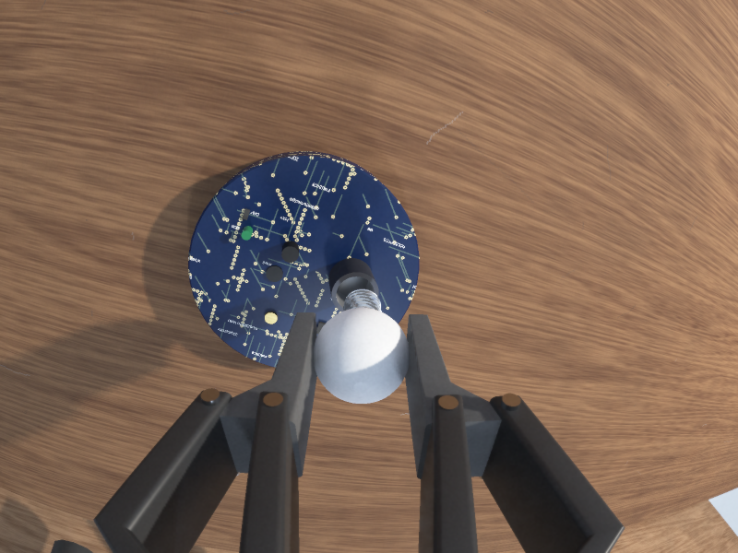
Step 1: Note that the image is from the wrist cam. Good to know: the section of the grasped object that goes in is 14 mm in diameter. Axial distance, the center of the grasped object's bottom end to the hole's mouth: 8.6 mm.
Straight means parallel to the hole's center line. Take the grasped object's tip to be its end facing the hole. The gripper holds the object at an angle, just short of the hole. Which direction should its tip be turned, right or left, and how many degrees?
Left, 9 degrees

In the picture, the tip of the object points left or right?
right

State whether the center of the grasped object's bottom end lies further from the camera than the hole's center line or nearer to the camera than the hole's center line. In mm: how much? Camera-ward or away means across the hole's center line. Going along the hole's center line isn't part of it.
0 mm

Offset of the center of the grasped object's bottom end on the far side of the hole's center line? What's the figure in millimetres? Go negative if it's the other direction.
0
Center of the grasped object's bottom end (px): [362, 304]
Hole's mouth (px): [355, 294]
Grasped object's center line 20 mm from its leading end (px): [361, 334]
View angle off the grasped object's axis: 30 deg
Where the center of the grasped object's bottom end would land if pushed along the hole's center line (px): [359, 294]
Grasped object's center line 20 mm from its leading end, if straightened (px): [371, 332]
